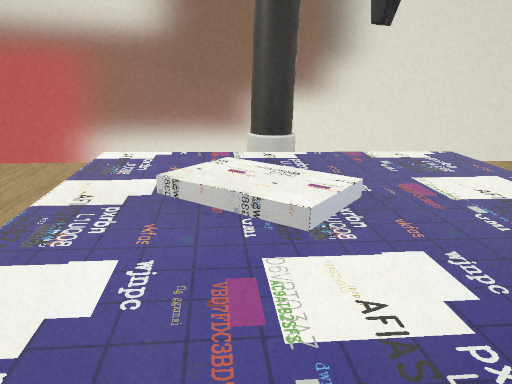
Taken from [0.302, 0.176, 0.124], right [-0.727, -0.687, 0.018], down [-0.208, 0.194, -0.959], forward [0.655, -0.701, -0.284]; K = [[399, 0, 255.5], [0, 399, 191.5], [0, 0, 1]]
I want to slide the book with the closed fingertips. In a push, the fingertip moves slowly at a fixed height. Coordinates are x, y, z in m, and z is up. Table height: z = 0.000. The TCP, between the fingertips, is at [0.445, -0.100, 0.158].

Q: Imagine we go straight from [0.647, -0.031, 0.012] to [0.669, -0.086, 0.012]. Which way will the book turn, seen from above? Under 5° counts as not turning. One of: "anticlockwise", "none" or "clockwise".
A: clockwise
